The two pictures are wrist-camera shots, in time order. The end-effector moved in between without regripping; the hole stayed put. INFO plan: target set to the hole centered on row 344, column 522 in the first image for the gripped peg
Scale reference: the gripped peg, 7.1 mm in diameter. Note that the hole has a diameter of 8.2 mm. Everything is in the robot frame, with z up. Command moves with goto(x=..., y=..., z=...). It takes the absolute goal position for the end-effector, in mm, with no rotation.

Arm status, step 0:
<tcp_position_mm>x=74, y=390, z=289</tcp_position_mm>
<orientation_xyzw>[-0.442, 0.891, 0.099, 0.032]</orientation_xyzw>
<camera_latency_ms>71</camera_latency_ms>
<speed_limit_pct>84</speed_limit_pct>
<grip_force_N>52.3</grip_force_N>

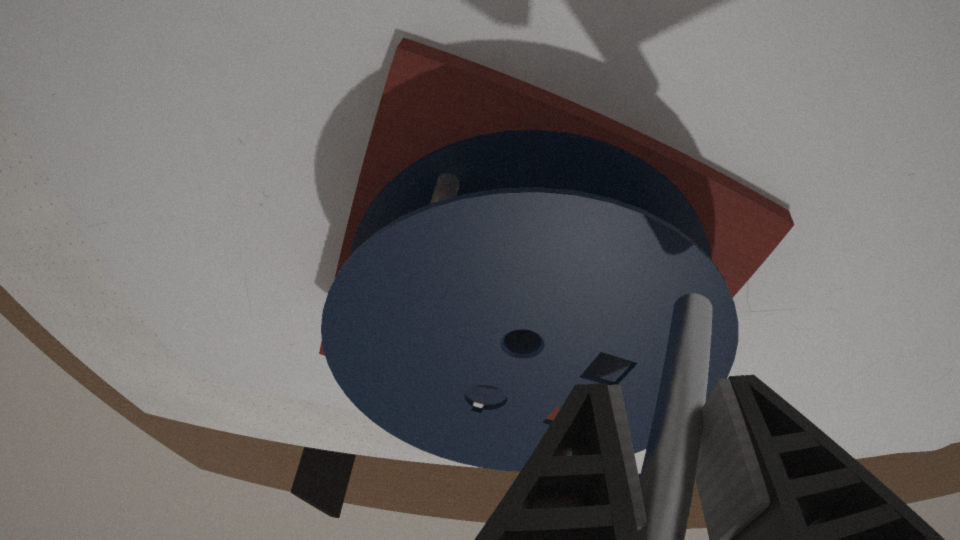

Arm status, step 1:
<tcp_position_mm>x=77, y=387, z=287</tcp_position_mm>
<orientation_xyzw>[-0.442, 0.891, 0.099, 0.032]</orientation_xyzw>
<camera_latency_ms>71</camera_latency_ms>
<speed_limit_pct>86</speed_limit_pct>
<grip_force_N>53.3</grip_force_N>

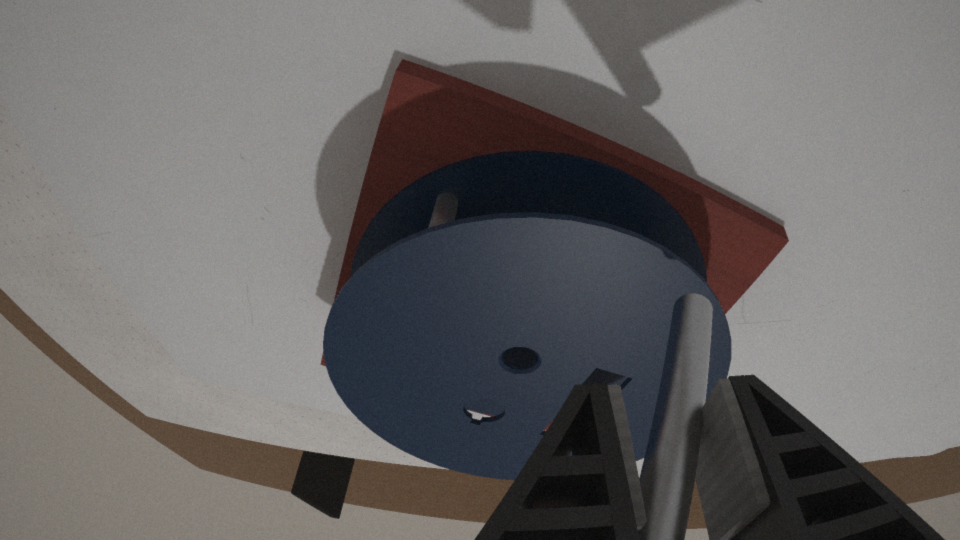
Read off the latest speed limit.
86%
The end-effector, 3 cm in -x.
goto(x=47, y=387, z=287)
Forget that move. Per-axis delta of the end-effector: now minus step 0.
x=3, y=-3, z=-2
